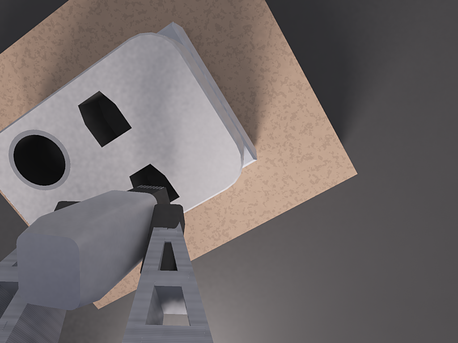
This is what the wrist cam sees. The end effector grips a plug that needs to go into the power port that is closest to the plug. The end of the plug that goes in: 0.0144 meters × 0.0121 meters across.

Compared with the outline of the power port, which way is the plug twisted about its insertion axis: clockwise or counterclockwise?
It's twisted clockwise.
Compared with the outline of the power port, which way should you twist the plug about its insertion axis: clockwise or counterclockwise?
Twist it counterclockwise.
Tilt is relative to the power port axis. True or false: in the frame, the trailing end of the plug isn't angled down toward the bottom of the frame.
True
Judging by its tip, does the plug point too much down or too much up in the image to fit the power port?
down
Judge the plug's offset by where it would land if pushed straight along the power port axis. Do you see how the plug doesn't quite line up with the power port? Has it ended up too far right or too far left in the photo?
It's ended up too far right.
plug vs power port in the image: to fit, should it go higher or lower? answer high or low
high
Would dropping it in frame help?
No
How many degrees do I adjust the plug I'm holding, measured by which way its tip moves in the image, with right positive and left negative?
-7°
